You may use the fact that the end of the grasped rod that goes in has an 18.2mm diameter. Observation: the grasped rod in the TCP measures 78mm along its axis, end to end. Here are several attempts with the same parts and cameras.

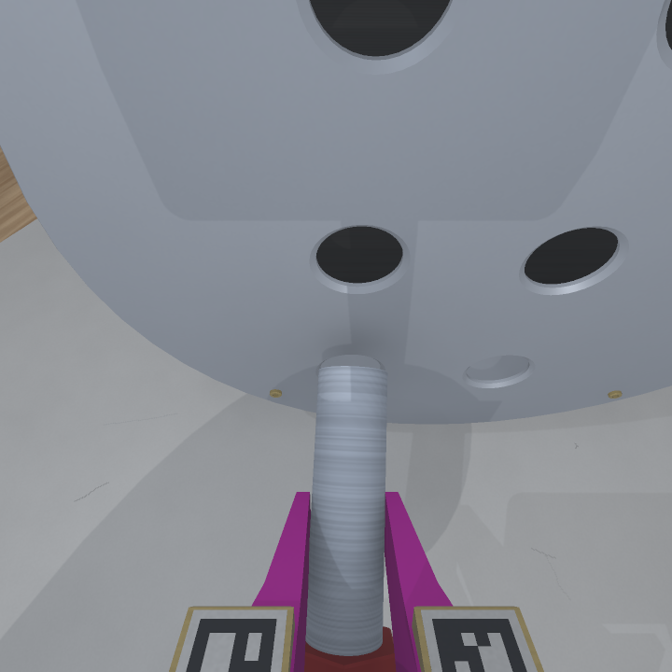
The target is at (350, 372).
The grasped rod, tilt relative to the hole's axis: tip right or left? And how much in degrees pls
right, 4°

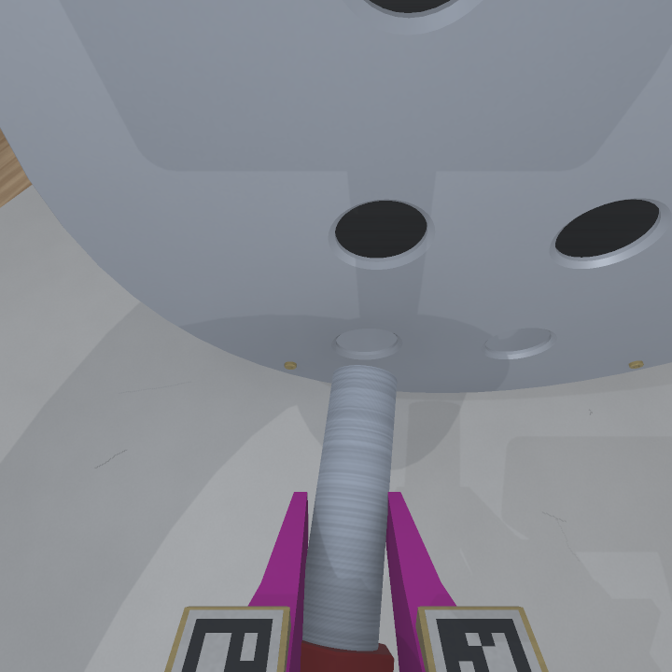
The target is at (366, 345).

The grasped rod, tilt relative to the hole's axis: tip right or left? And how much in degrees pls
right, 7°

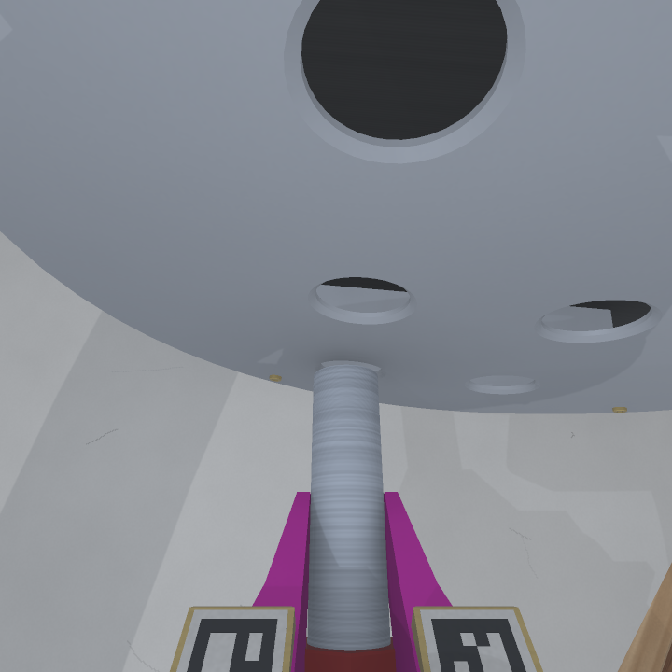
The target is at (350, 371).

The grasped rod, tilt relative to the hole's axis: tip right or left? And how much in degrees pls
left, 5°

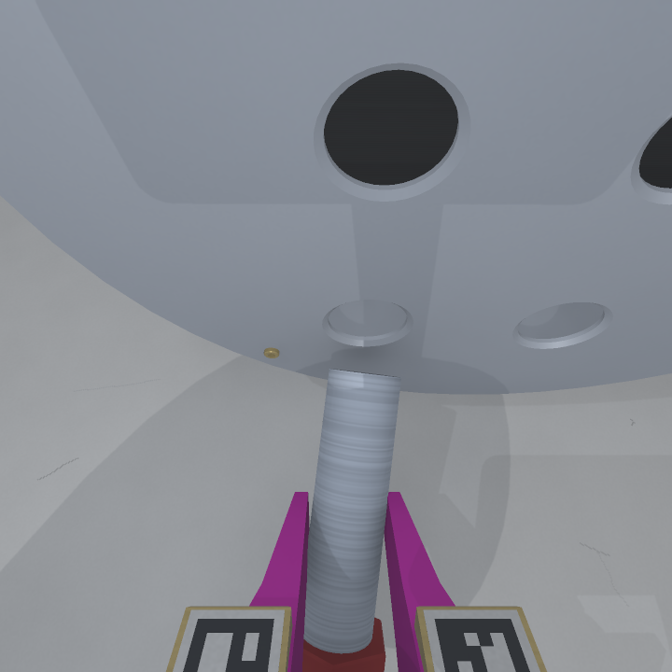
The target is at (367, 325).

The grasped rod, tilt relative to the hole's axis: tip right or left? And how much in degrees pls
right, 8°

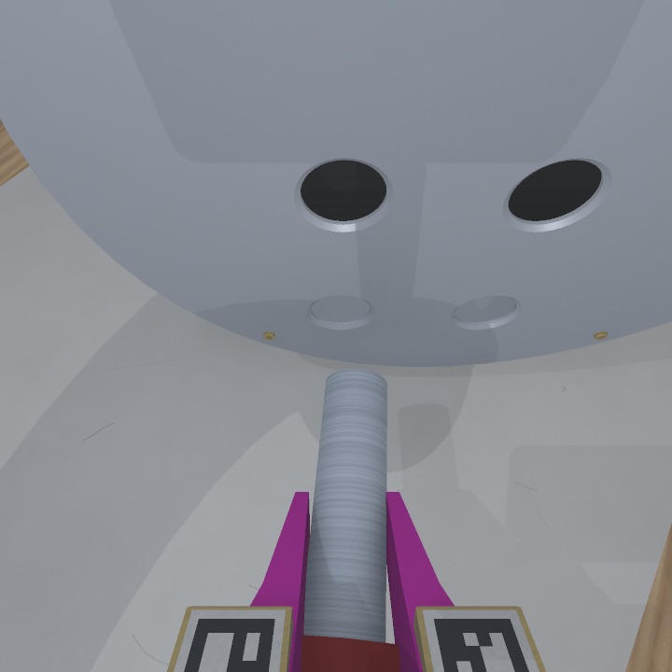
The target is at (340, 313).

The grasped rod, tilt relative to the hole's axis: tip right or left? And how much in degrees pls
right, 4°

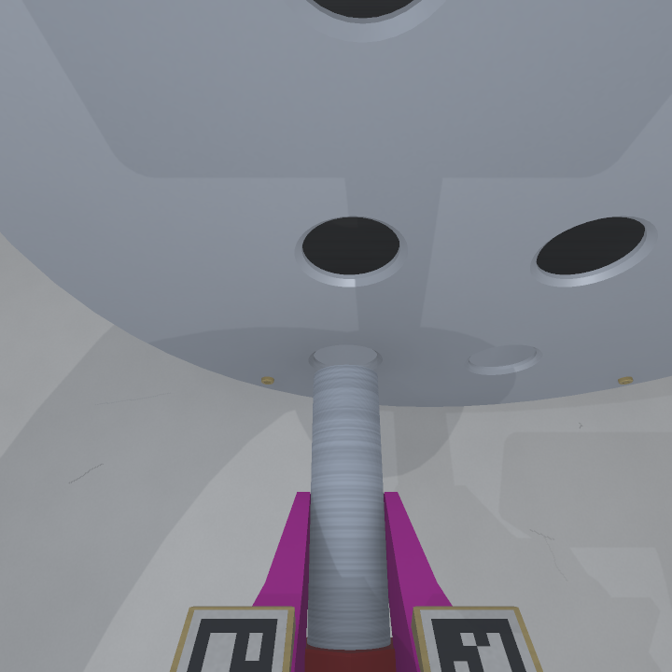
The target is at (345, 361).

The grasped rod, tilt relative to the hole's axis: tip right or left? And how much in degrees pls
0°

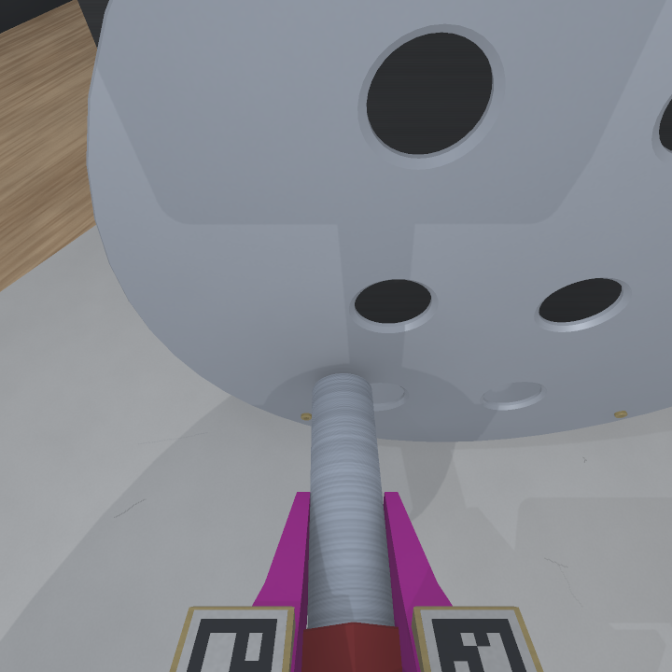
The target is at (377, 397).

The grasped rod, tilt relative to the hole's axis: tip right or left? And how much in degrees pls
left, 1°

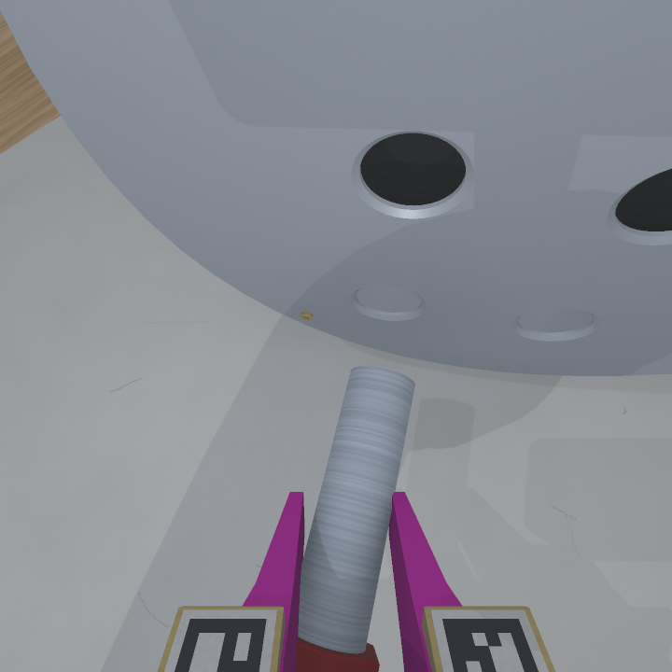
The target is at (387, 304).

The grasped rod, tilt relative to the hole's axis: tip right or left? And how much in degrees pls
right, 5°
